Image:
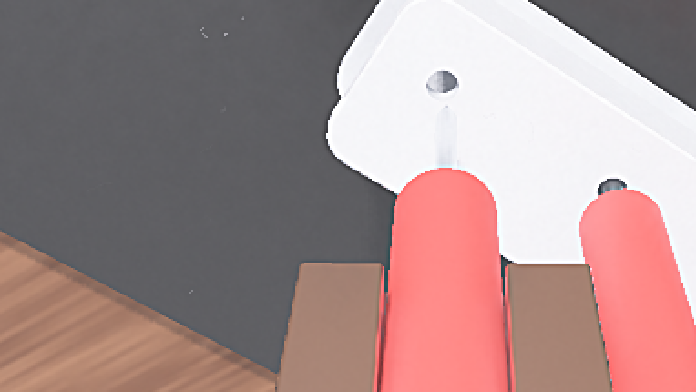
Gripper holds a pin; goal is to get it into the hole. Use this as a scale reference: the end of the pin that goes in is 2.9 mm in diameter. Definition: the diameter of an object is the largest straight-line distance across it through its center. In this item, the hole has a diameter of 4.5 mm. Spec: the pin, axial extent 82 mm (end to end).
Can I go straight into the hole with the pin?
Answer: Yes. It's lined up and straight, so guide it straight in.

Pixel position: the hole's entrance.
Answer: (442, 85)

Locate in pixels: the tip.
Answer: (446, 106)

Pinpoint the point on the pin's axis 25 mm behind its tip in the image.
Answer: (445, 191)

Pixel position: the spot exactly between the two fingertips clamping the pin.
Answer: (444, 320)

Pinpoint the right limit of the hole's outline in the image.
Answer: (459, 85)

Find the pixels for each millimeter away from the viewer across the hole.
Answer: 6.8

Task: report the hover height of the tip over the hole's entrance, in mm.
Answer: 7.3 mm

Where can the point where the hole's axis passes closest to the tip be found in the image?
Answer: (442, 107)

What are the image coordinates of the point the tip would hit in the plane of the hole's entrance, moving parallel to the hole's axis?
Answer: (446, 84)

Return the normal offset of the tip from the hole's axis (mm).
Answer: 0.5 mm
